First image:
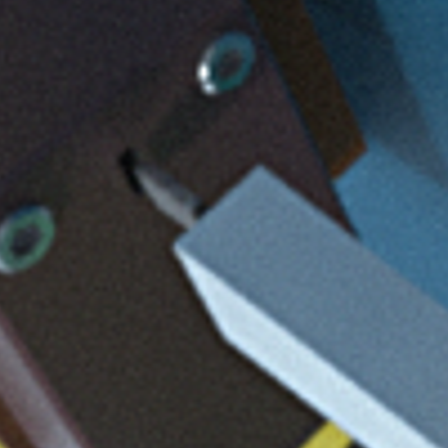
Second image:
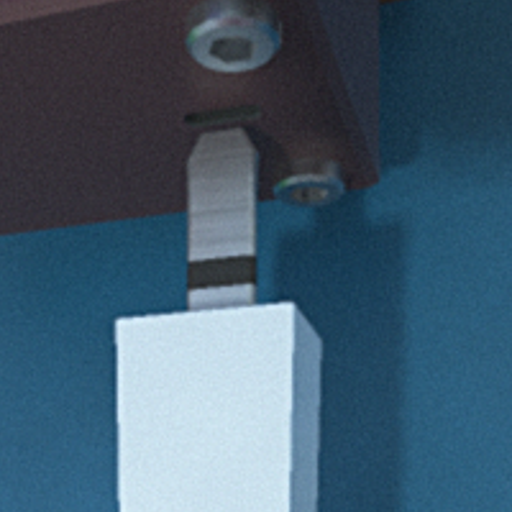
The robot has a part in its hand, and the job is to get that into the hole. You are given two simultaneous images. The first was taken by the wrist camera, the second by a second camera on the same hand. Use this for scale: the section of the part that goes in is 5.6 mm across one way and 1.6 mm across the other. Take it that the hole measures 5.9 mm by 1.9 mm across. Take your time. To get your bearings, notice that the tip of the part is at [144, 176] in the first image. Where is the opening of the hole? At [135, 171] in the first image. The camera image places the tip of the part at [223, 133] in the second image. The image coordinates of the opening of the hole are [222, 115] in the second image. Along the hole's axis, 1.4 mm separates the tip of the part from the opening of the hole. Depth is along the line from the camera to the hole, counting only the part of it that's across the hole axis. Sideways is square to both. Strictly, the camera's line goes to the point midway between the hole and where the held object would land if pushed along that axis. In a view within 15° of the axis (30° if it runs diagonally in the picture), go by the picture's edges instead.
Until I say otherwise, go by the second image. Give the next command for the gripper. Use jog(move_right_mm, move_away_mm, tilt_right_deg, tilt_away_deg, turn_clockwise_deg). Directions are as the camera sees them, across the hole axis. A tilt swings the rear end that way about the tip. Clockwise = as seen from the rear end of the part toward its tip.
jog(0.0, -0.1, 0, 0, 0)

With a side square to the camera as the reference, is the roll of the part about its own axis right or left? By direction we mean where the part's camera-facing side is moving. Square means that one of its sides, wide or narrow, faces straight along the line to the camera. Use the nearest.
Left

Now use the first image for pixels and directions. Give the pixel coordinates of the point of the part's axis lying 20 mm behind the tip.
[269, 272]

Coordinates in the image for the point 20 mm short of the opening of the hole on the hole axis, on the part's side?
[258, 266]

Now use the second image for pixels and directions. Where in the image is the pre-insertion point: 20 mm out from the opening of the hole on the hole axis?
[221, 362]

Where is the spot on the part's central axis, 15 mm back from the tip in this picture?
[222, 318]

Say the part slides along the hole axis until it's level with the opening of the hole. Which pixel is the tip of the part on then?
[223, 116]

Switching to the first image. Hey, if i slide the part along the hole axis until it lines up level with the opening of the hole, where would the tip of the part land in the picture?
[136, 170]
